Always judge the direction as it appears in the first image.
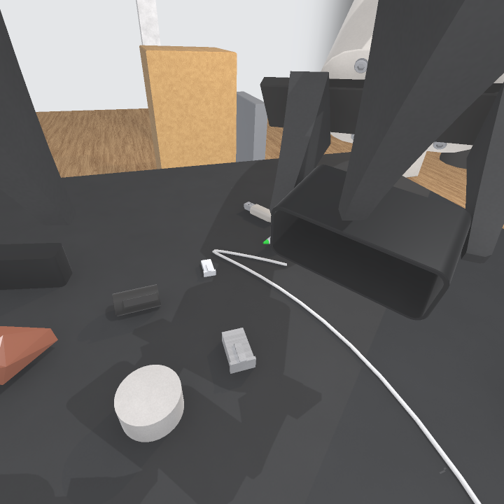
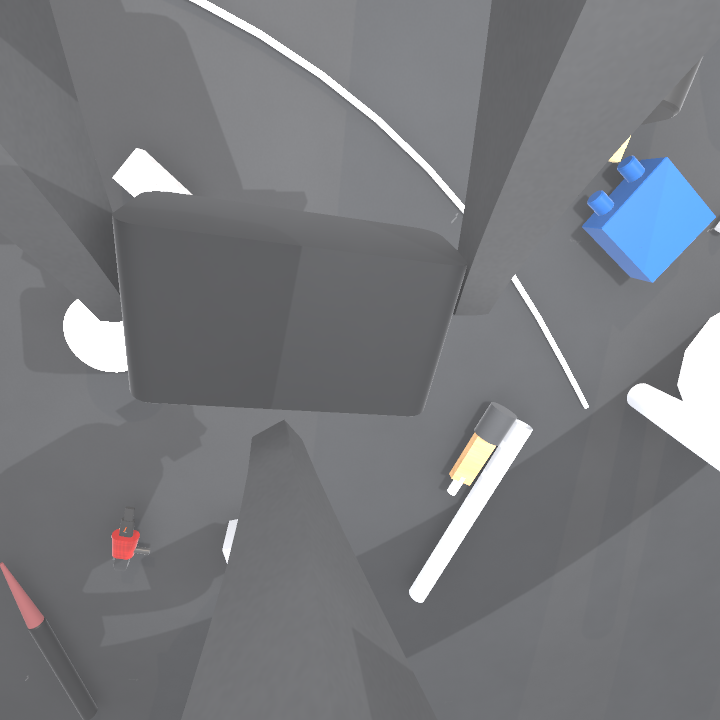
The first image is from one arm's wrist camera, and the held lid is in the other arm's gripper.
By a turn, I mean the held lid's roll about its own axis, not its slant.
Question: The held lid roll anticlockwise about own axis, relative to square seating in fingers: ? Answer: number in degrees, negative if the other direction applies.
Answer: -5

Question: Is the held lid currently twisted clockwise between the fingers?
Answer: Yes
